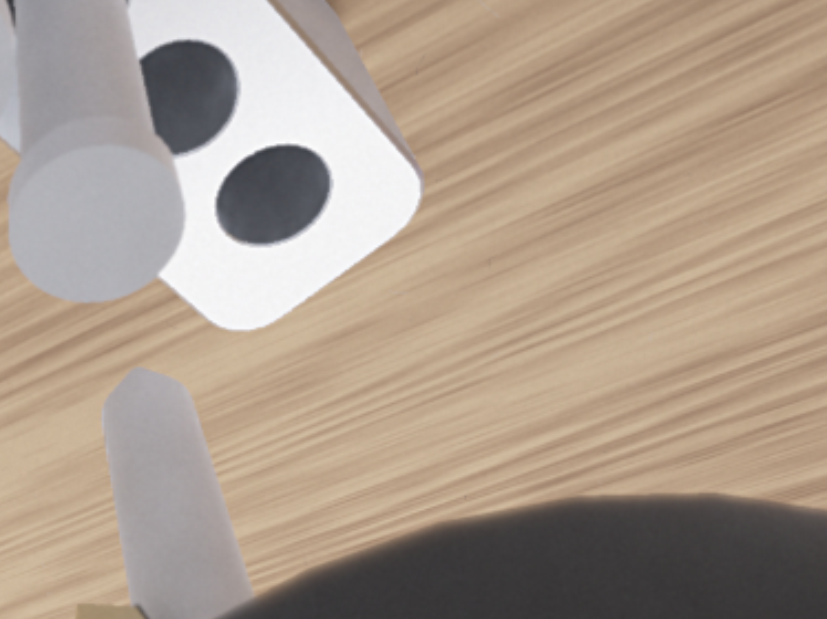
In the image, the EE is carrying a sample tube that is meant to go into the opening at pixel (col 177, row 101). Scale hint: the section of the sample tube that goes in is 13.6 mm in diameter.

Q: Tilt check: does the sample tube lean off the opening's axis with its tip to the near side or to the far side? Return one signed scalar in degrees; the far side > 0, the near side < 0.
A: +11.7
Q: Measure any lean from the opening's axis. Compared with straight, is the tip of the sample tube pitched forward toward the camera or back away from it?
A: The tip is pitched back away from the camera.
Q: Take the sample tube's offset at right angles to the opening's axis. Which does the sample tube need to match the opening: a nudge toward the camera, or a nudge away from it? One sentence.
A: It needs a nudge toward the camera.
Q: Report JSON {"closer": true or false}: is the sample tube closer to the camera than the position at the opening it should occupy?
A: {"closer": false}
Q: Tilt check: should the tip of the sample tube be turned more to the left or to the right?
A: right
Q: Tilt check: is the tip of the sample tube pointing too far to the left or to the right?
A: left
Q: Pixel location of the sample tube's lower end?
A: [138, 376]
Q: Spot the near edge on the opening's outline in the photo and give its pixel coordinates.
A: [168, 44]
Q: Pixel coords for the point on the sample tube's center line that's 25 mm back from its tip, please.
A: [158, 460]
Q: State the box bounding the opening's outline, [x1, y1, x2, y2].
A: [118, 41, 237, 156]
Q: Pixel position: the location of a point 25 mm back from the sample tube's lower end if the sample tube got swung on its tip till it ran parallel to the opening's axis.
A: [154, 489]
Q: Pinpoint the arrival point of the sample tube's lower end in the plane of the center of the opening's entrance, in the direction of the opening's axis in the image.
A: [130, 324]
